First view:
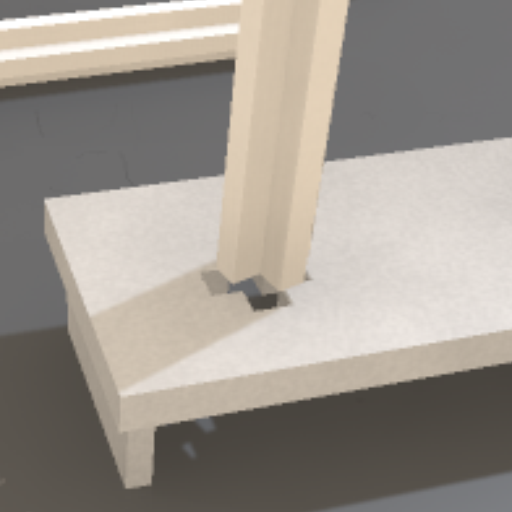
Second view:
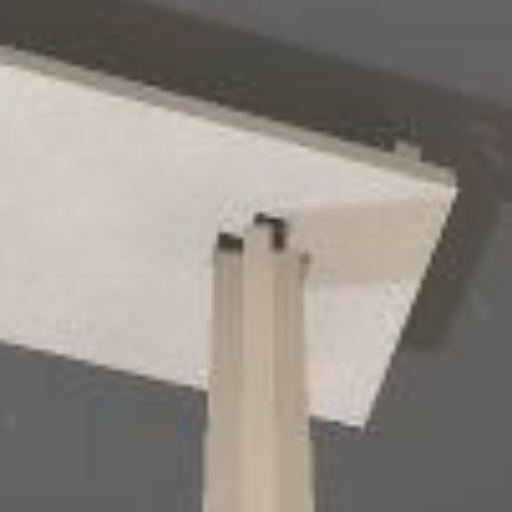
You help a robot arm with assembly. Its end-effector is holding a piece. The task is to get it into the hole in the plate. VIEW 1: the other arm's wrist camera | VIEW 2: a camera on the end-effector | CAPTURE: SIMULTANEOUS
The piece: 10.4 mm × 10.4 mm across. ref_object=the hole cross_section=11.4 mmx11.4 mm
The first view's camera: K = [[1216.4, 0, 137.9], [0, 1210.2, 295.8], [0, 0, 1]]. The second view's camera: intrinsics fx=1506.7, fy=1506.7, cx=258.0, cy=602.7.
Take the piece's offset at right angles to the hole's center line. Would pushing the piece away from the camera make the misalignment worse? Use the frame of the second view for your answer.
No

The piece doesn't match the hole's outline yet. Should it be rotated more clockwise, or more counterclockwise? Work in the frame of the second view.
It should be rotated more clockwise.
